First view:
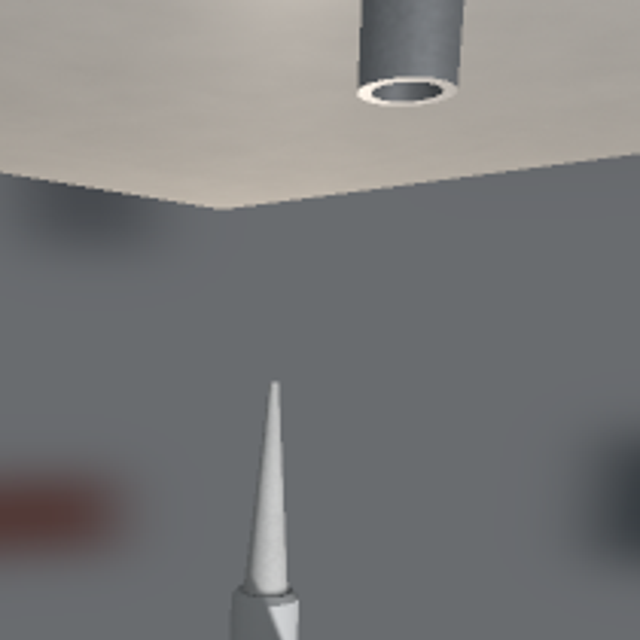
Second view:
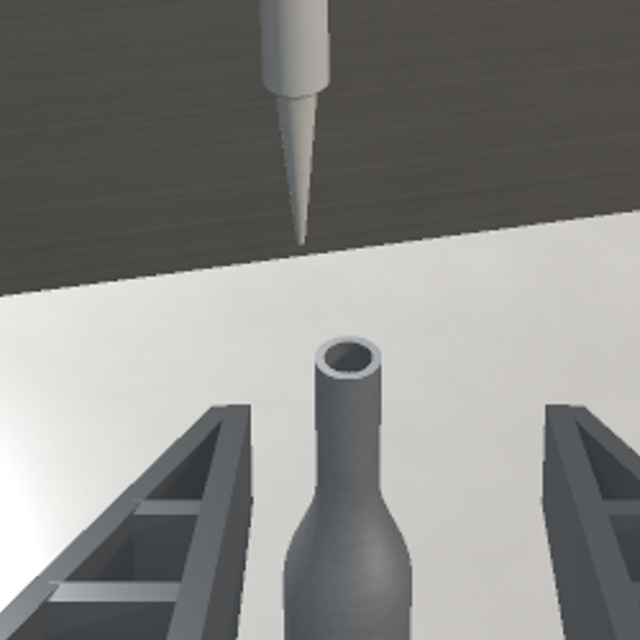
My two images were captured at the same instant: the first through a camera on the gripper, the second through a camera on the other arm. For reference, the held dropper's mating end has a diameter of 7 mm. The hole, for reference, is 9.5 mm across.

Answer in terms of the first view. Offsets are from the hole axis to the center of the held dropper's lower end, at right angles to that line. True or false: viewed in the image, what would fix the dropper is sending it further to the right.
True
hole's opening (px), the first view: [406, 92]
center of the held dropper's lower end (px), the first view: [273, 382]
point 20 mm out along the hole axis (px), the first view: [397, 252]
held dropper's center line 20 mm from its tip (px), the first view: [268, 515]
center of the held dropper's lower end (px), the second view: [300, 242]
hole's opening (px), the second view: [348, 357]
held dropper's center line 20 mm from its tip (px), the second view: [297, 146]
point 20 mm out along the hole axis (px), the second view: [348, 274]
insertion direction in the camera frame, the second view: [-0.01, 0.86, 0.51]
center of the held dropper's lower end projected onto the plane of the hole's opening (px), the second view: [303, 408]
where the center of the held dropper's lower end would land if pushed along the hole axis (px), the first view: [280, 91]
